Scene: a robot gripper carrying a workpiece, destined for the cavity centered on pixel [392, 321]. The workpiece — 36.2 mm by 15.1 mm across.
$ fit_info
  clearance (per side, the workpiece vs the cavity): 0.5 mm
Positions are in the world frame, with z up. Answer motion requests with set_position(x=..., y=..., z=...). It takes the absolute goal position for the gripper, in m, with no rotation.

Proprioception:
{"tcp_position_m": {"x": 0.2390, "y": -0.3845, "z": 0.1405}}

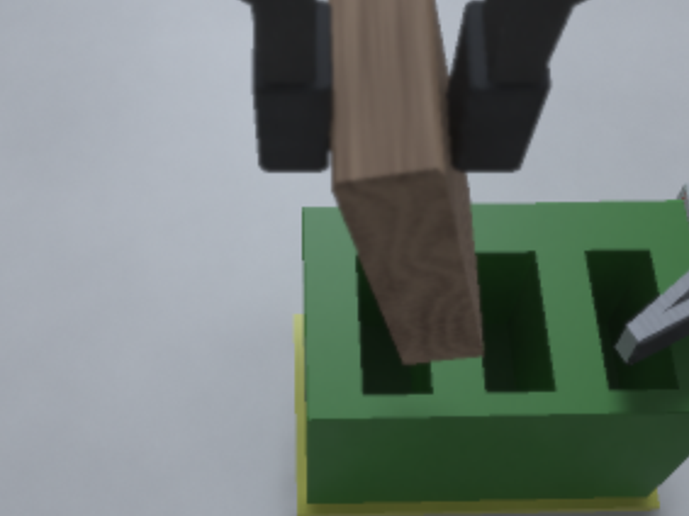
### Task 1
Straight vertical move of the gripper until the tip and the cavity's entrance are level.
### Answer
set_position(x=0.2390, y=-0.3845, z=0.1050)
